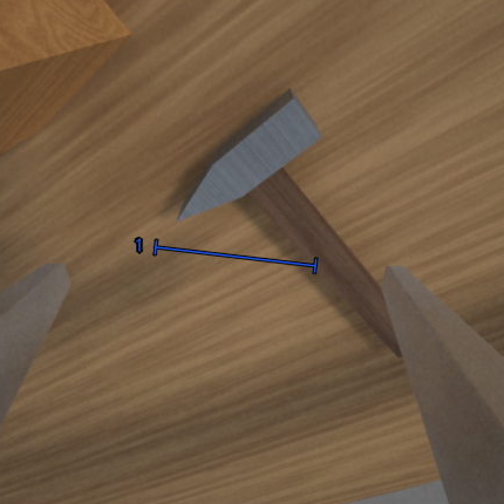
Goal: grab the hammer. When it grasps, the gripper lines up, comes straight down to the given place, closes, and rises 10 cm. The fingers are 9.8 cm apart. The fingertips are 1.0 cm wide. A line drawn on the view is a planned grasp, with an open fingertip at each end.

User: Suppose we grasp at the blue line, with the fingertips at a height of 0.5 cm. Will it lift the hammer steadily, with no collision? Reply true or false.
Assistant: false
